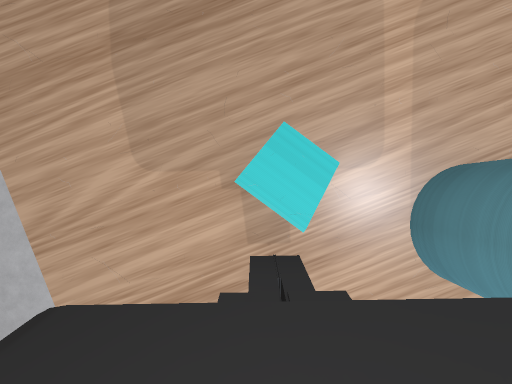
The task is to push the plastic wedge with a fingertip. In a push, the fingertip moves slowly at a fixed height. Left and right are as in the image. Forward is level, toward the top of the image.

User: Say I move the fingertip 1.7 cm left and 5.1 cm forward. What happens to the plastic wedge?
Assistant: It slides, and turns clockwise by about 15° (seen from above).

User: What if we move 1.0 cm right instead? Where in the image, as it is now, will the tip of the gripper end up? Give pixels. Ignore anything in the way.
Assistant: (291, 271)

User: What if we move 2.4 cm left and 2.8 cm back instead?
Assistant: (232, 320)

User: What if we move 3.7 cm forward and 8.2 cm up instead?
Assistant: (307, 237)

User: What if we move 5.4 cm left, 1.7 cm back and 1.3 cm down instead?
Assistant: (186, 291)

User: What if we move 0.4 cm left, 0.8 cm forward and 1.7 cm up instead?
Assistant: (269, 267)
